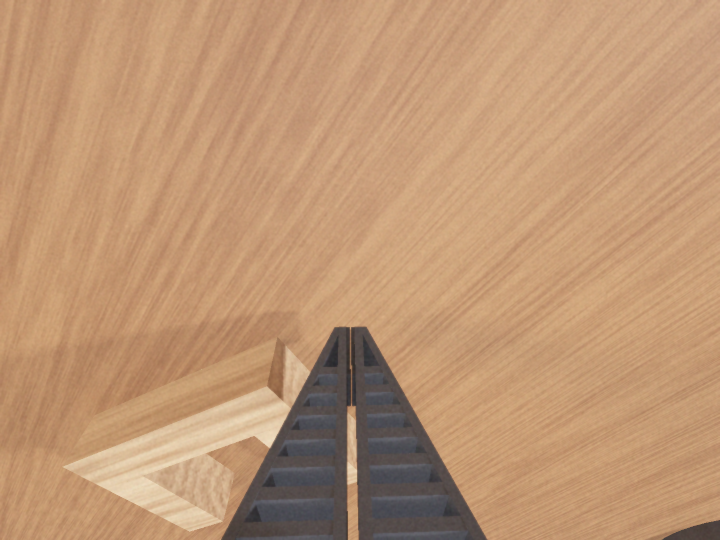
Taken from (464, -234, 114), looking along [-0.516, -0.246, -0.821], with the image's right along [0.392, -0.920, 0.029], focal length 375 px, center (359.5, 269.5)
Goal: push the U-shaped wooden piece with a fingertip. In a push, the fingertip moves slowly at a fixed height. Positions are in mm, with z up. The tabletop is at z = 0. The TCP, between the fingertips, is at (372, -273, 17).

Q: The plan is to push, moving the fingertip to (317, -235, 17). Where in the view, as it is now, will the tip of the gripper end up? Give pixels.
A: (216, 406)

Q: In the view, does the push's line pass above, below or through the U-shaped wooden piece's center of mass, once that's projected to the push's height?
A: Above it

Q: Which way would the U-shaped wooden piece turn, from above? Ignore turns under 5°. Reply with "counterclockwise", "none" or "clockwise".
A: counterclockwise

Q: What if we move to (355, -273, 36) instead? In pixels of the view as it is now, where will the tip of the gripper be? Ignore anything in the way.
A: (333, 414)

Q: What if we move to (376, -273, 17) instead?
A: (355, 334)

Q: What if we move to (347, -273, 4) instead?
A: (328, 358)

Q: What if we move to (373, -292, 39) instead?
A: (407, 405)

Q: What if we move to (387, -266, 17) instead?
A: (348, 307)
